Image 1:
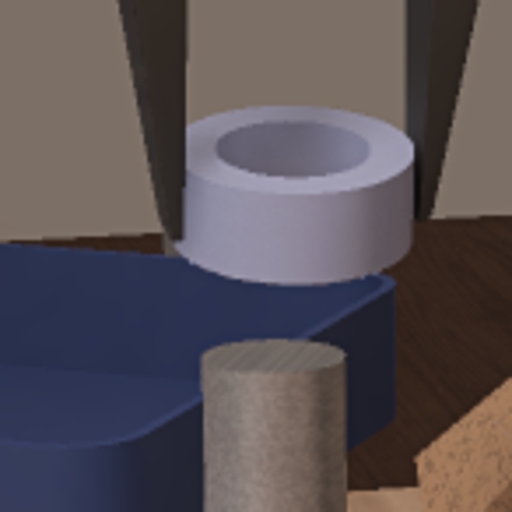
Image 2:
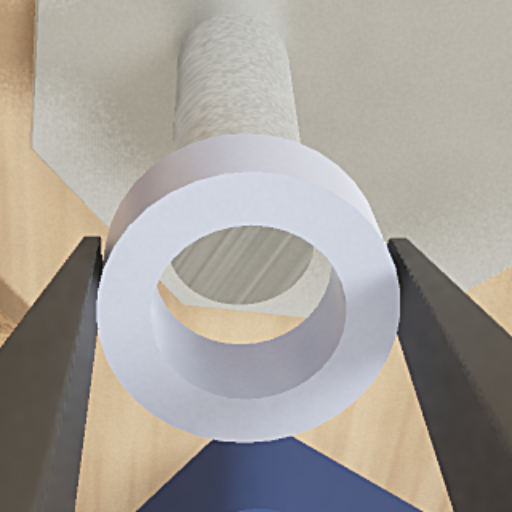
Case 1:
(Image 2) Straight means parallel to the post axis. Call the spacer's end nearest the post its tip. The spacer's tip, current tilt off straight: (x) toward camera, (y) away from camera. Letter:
y
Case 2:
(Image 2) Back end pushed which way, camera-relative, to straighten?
Away from the camera.
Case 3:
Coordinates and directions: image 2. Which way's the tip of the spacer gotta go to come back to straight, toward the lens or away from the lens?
Toward
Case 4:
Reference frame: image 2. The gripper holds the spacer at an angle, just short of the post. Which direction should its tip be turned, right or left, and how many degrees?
Right, 2 degrees
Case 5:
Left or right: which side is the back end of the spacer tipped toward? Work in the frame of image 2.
Right
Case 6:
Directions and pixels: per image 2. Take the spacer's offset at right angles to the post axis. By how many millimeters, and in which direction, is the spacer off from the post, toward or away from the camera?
10.8 mm toward the camera
